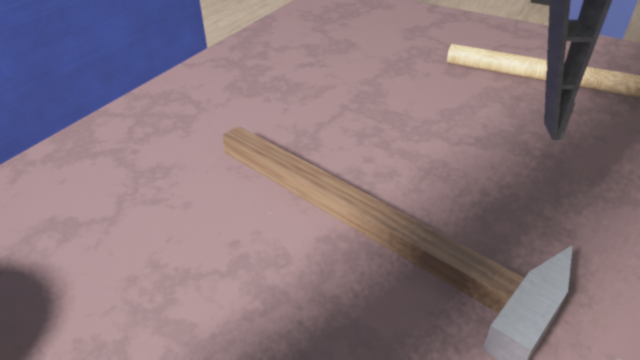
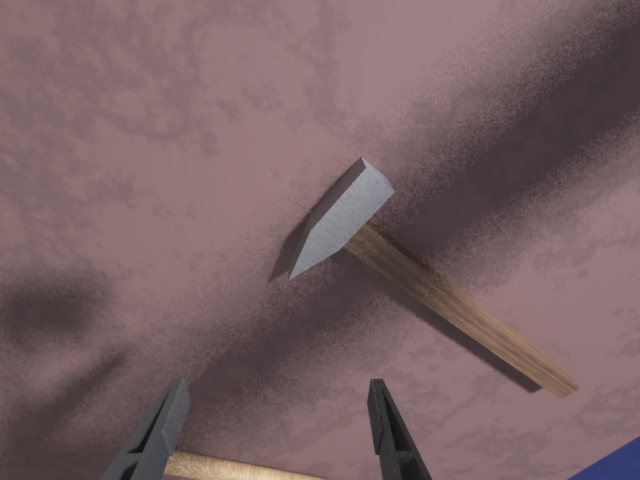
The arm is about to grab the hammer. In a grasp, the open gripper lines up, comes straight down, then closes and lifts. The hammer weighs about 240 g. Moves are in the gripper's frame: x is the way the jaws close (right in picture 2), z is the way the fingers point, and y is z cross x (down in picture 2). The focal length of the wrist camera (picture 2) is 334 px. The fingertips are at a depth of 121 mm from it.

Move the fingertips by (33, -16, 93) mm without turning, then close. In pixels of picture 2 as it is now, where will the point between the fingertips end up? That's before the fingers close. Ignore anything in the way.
(349, 232)

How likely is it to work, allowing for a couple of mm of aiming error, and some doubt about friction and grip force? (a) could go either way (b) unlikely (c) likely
c
